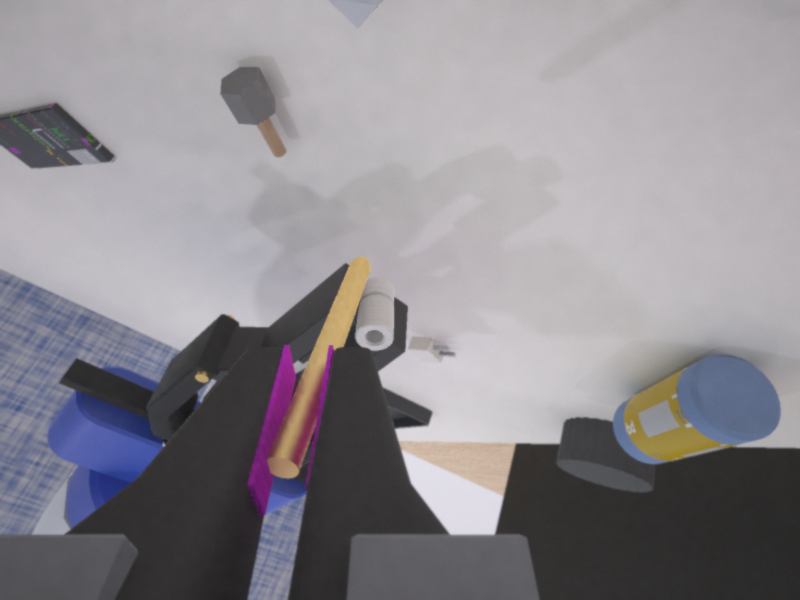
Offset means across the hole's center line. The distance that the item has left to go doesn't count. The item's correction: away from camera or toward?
Away from the camera.
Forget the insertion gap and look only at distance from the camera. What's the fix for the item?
Move it away from the camera.
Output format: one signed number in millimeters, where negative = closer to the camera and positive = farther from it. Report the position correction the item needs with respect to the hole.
30.3
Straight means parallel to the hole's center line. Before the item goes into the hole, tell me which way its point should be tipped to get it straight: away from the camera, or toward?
Toward
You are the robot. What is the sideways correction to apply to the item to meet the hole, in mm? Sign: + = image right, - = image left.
+4.7 mm
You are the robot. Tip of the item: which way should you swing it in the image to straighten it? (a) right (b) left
b
